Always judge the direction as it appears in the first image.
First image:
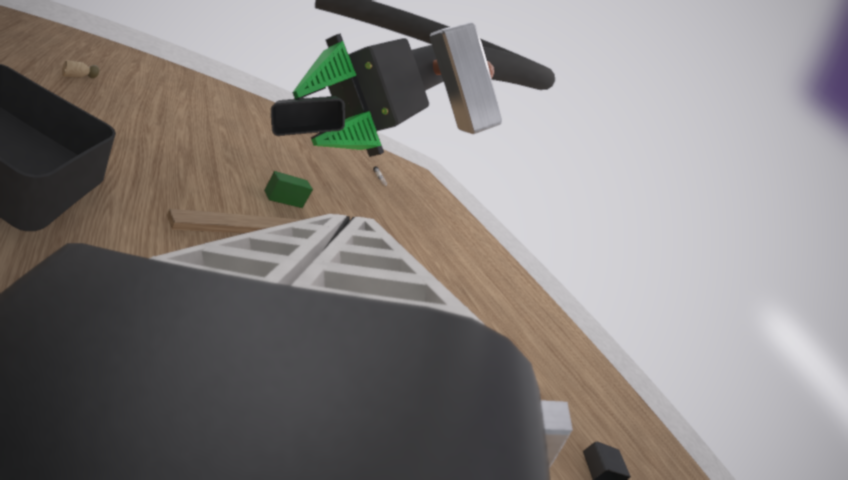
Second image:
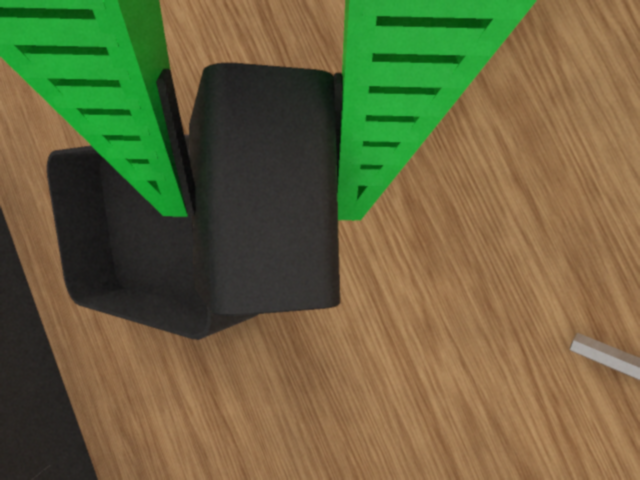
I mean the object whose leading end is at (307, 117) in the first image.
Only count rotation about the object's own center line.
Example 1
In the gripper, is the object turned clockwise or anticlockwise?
Clockwise
